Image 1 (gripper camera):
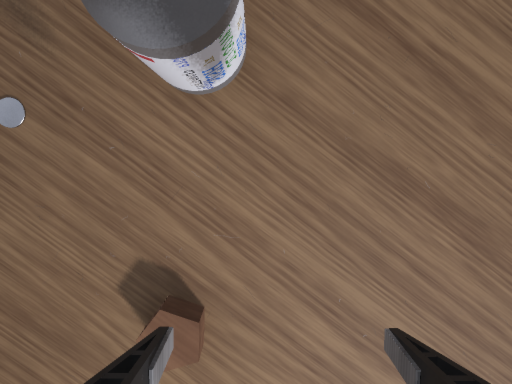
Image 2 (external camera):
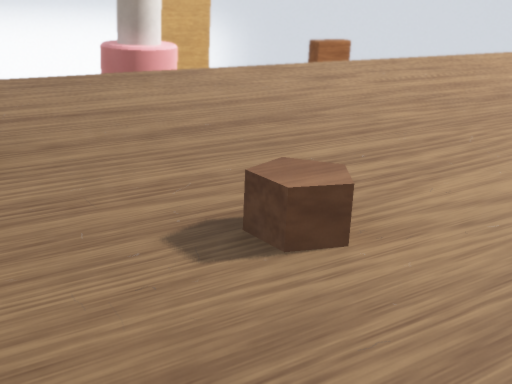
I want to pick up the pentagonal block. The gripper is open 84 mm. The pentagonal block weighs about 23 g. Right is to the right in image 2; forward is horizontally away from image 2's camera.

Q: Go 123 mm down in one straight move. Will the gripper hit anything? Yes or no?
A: No
